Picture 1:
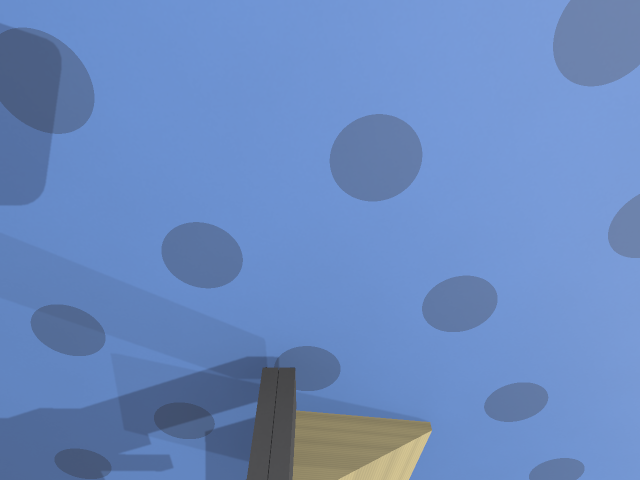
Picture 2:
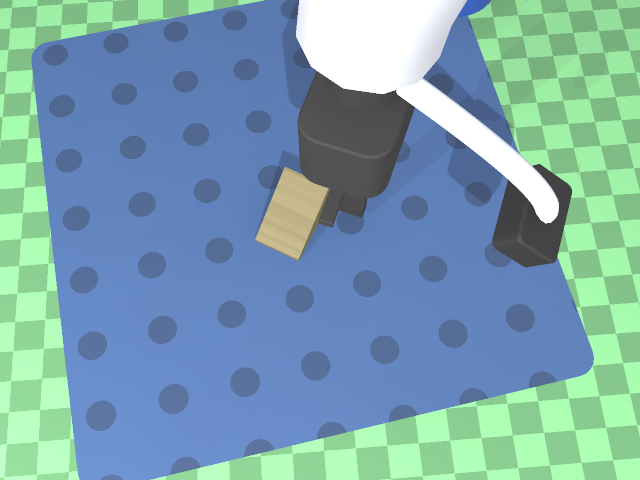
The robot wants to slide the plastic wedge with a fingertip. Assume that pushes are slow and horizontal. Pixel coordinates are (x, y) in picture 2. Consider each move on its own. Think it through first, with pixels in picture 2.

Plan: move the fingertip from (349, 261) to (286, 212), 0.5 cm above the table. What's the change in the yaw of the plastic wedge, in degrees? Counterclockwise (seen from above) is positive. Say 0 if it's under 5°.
Center of mass: (296, 208)
Looking along the push, its line passes 0.5 cm left of the center of mass.
Pushing on the left turns it clockwise.
Answer: -32

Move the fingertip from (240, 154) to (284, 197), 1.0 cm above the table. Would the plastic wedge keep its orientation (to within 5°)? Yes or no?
Center of mass: (296, 208)
The line of the push goes through the center of mass.
That leaves almost no lever to turn it.
Answer: Yes
